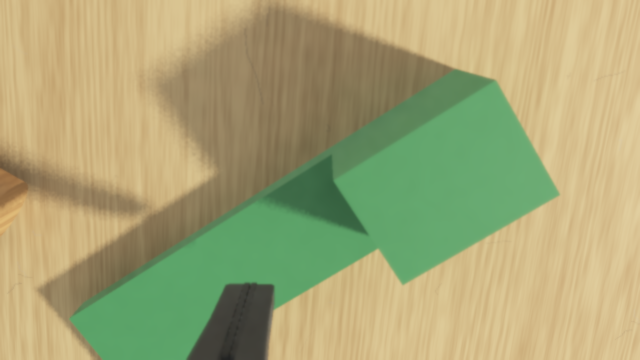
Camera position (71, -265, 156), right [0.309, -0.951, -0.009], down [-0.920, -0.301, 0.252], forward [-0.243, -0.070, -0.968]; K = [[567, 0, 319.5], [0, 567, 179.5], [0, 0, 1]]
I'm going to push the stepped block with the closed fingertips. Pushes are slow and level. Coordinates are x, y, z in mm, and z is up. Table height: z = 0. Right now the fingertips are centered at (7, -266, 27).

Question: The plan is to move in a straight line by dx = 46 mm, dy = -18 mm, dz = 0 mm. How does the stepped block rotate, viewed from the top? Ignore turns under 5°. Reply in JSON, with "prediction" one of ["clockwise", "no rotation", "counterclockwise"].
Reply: {"prediction": "clockwise"}

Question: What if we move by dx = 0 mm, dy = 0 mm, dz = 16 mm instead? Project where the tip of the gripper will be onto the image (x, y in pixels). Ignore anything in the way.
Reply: (241, 323)

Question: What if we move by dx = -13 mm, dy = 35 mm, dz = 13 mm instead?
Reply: (81, 321)

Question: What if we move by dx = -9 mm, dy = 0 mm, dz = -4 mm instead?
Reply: (243, 314)

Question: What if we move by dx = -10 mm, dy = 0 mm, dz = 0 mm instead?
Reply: (240, 325)

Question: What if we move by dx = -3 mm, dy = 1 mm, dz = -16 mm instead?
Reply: (251, 274)
